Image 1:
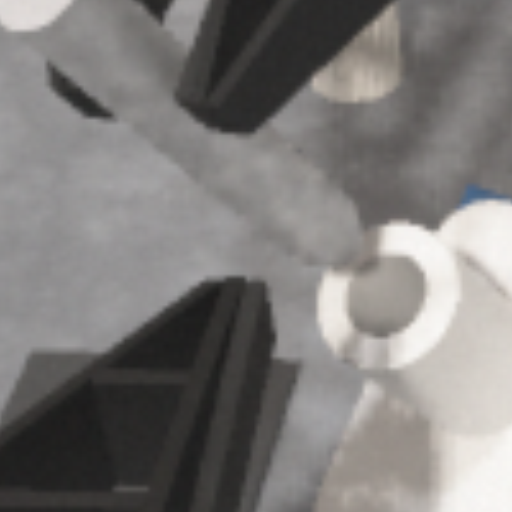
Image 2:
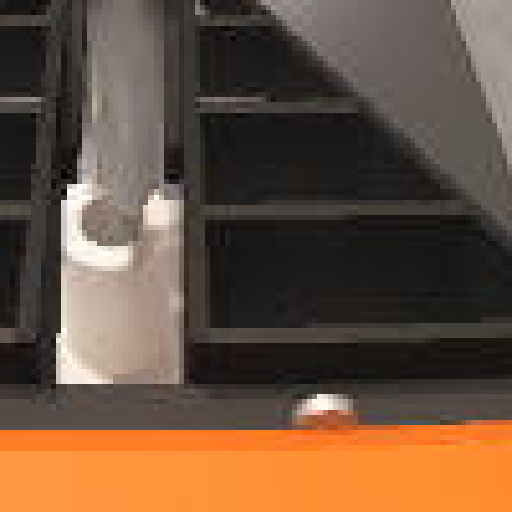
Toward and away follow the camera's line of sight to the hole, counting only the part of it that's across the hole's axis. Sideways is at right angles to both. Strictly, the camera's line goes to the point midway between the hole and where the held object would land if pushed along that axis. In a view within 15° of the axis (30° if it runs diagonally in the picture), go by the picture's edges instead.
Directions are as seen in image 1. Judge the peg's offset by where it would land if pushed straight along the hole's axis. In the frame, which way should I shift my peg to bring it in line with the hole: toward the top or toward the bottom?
bottom

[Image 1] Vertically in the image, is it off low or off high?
High

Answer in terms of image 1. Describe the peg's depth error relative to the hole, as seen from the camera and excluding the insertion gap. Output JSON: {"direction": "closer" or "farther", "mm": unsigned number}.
{"direction": "farther", "mm": 3.4}

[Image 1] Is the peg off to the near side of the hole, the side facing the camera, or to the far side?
far

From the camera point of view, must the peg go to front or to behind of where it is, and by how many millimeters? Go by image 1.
To front, 3.4 mm
